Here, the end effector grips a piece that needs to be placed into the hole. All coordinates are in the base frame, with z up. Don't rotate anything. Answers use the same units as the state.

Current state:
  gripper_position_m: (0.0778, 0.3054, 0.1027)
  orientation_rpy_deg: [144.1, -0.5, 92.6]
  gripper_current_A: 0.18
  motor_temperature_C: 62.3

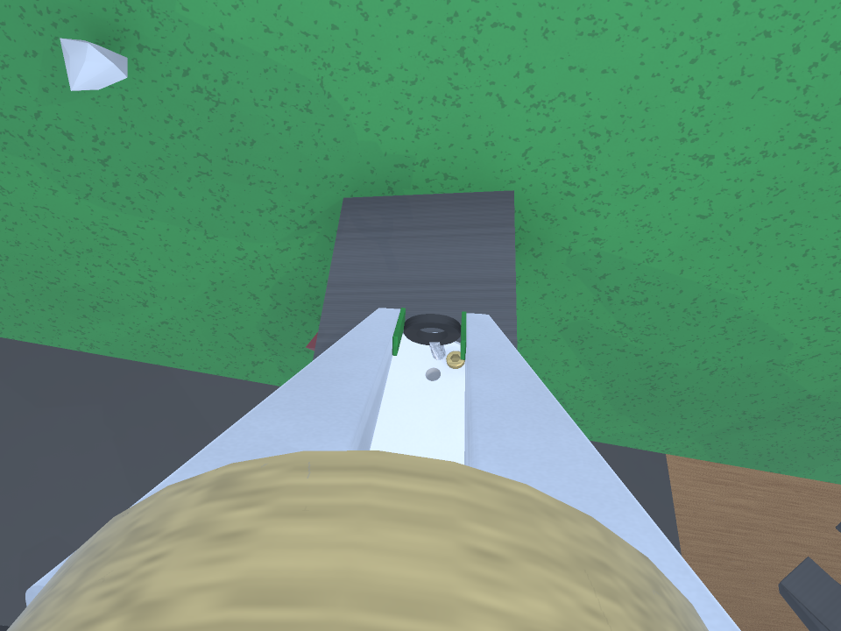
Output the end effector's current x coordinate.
0.0778
